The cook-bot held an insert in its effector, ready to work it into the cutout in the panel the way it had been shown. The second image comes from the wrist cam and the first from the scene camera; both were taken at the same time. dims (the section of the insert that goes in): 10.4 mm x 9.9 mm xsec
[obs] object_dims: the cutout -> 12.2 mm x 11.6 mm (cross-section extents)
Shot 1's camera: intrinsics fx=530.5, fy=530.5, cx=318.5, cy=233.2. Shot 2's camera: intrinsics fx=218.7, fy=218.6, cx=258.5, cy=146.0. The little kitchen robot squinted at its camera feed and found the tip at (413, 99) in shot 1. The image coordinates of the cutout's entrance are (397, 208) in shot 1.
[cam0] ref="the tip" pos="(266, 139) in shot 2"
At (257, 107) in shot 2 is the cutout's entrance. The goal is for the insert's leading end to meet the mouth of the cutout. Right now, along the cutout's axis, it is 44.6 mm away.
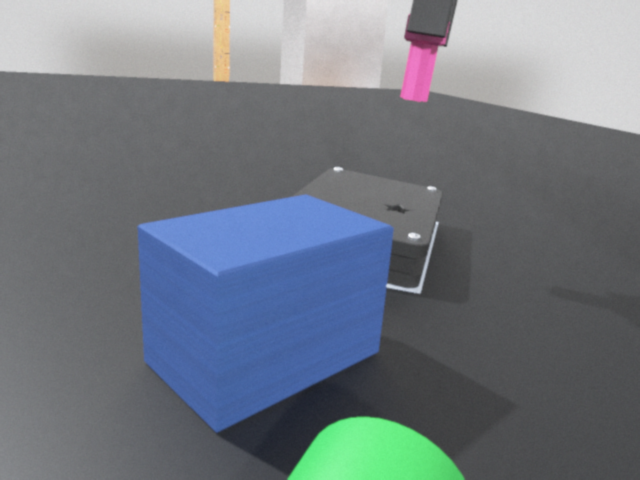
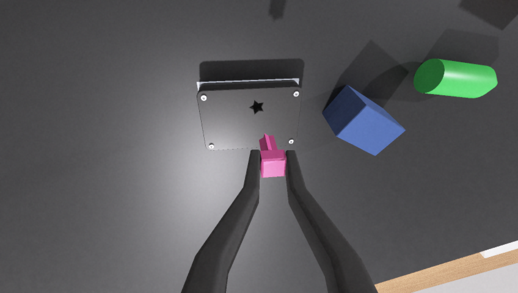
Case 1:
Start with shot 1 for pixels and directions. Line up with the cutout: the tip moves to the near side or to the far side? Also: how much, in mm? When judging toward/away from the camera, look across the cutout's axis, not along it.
far side, 2.0 mm

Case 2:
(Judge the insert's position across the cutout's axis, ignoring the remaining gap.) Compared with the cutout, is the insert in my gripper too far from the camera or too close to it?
It's too close to the camera.

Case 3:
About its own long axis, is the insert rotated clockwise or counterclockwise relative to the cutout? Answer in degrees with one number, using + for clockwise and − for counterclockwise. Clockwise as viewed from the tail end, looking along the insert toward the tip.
0

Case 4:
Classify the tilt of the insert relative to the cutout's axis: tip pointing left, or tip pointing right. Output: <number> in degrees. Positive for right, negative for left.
0

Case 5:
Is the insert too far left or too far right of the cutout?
left
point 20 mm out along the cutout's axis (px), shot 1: (407, 161)
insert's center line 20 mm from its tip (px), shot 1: (424, 44)
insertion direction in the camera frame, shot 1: [-0.14, 0.92, 0.35]
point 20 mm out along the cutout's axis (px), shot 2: (259, 119)
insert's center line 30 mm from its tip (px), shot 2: (273, 169)
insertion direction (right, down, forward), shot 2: [-0.11, -0.59, 0.80]
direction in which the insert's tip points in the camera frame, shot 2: [-0.10, -0.59, 0.80]
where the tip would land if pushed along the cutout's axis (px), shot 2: (259, 109)
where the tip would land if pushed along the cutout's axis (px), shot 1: (391, 208)

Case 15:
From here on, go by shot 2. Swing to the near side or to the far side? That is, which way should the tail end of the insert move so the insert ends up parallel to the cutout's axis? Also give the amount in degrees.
0°
